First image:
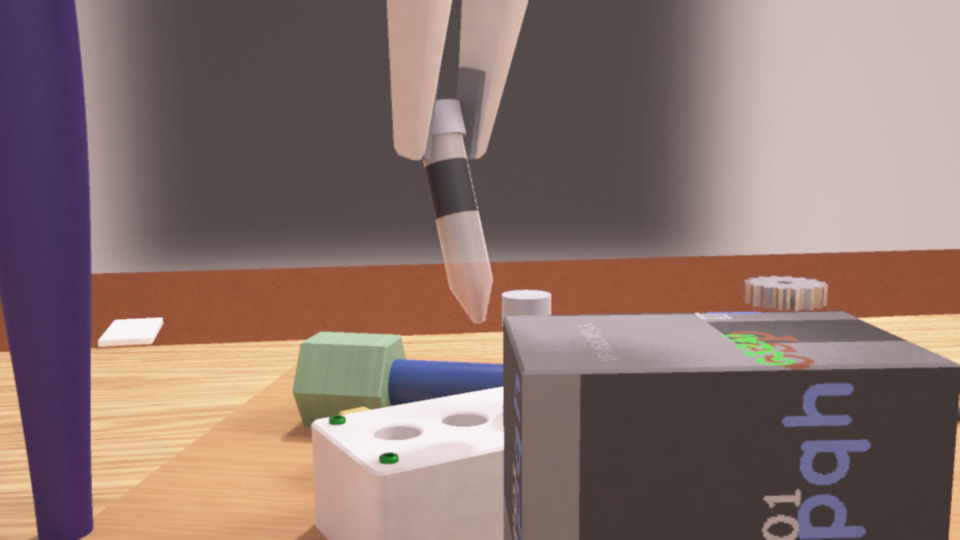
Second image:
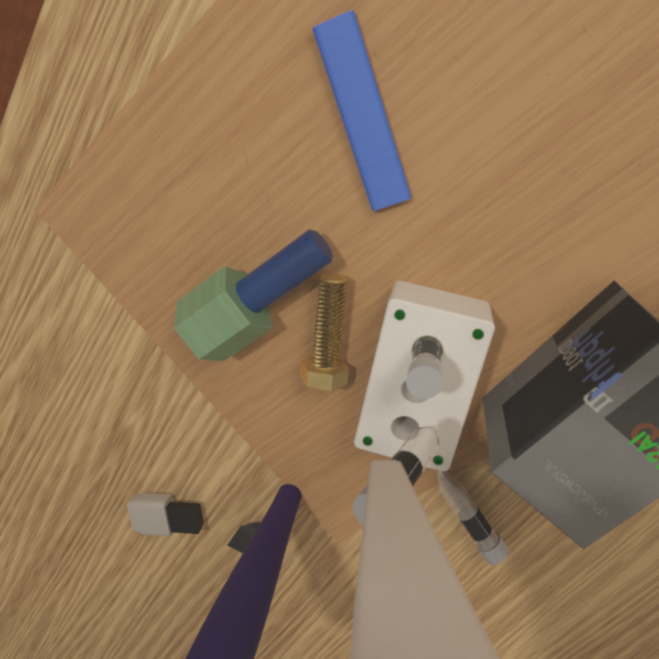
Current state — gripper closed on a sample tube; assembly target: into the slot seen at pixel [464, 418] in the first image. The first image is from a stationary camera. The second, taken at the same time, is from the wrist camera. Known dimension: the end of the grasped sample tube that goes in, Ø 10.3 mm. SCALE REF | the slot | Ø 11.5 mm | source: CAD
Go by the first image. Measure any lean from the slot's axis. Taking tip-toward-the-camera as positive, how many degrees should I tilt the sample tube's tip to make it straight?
-13 degrees
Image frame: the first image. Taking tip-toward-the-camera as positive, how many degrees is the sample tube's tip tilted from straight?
13 degrees
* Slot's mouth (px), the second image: (415, 391)
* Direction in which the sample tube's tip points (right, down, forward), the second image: [0.48, -0.31, 0.82]
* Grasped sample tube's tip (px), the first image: (479, 322)
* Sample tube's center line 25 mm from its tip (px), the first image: (457, 219)
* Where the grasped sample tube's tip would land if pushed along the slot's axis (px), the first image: (480, 427)
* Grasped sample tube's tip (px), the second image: (433, 428)
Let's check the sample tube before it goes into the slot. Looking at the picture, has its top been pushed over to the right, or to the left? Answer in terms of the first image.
Left
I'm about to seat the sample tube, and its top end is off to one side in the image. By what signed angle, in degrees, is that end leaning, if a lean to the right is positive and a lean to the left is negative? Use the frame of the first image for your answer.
-11°
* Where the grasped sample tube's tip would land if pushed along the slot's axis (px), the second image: (435, 396)
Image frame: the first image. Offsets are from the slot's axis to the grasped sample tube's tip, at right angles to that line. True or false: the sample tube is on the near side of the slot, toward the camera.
True
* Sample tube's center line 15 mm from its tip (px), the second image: (418, 449)
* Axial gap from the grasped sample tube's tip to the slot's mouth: 25.7 mm
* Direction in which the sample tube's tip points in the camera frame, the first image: [0.21, 0.98, -0.08]
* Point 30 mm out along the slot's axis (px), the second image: (411, 428)
